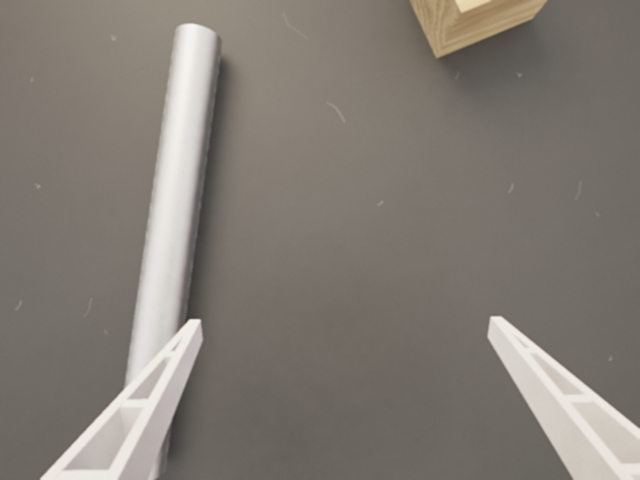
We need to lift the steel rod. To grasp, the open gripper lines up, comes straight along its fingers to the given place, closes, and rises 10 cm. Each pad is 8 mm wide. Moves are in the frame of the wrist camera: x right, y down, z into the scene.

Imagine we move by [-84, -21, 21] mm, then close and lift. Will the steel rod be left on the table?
Yes.

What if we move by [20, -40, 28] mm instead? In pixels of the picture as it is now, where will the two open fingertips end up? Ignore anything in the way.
[267, 221] and [511, 219]
